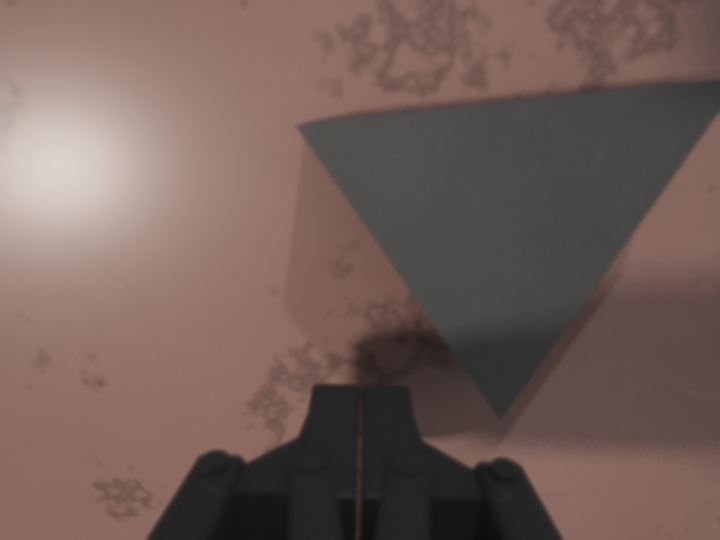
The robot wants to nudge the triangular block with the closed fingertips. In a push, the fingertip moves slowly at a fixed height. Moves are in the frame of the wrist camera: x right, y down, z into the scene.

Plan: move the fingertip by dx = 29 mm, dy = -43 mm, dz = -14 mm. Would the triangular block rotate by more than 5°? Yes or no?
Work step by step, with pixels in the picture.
The push goes from (360, 431) to (516, 226).
In the picture, it goes mostly up.
The center of mass is at (497, 213). Projected to the push's height, it's at (503, 218).
The push's line passes right of the center of mass.
Pushing up, right of the center of mass, turns it counterclockwise.
Answer: Yes
